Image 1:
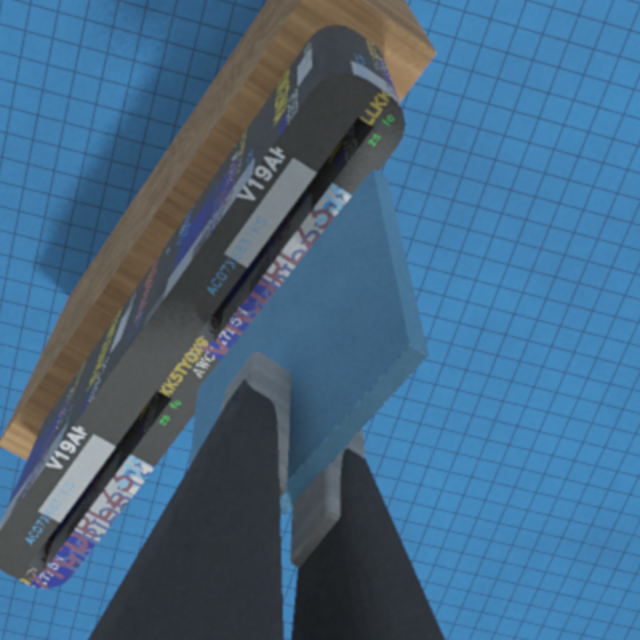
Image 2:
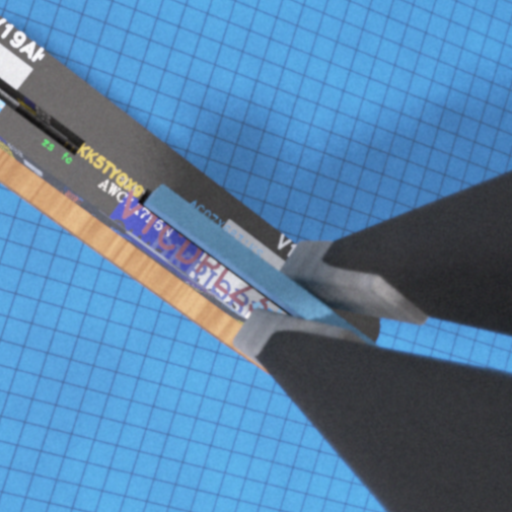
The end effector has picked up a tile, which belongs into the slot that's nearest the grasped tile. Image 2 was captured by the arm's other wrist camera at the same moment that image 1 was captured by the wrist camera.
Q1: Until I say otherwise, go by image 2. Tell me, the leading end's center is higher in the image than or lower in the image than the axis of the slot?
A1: Lower
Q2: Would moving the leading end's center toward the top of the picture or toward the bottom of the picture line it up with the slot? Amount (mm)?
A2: 1.2 mm up
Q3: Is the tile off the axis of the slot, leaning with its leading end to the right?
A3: Yes
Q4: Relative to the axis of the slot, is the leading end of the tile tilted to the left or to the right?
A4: Right
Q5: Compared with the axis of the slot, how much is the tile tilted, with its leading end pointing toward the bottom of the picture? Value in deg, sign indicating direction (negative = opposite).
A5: -1.0
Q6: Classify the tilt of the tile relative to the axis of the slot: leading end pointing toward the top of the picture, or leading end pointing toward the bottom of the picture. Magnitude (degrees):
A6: 1.0 degrees up
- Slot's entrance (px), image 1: (282, 234)
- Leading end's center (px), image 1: (287, 288)
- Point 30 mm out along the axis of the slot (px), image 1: (280, 296)
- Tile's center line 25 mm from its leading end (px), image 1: (288, 365)
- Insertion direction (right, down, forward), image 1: [-0.01, -0.36, 0.93]
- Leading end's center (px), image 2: (263, 284)
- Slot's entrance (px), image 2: (245, 272)
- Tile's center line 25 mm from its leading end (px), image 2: (285, 296)
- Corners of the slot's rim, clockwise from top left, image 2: (147, 188), (346, 337), (336, 351), (137, 202)
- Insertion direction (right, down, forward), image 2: [-0.24, -0.02, 0.97]
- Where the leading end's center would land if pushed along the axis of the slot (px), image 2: (238, 277)
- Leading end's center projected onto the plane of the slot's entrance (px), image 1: (288, 241)
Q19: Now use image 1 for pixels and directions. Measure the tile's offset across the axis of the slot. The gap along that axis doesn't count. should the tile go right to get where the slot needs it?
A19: no
